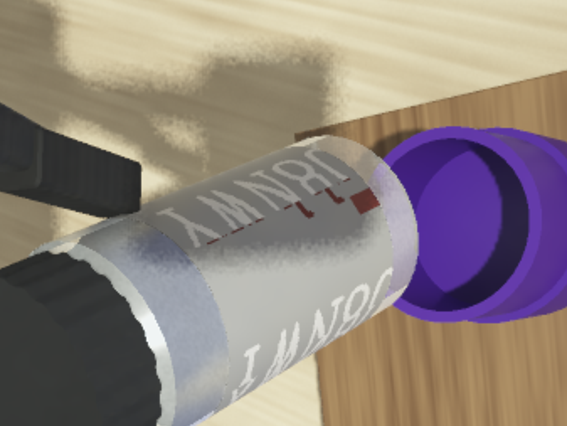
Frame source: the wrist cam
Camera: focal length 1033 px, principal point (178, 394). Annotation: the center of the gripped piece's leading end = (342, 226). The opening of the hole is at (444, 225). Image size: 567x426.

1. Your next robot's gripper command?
Tilt the gripped piece's back end 17.4 deg toward the top of the picture and 7.9 deg toward the viewer, pivoting on its leading end. Shift the gripped piece 5.6 mm toward the viewer. Then guide it straight in.
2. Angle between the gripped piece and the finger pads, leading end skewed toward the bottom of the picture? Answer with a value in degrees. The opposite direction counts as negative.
-24.5
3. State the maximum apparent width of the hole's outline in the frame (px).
174 px
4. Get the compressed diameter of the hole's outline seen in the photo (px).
161 px
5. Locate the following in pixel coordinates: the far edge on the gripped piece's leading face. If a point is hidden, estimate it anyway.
(277, 221)
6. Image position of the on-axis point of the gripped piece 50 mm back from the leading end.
(172, 312)
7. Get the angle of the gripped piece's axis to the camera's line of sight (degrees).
39.4 deg
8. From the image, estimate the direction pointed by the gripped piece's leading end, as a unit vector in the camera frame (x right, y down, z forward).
[0.68, -0.39, 0.62]
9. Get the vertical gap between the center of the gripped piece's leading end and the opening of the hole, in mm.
37.7 mm
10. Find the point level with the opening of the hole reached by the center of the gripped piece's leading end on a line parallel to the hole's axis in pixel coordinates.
(420, 227)
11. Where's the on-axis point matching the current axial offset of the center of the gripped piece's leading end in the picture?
(368, 224)
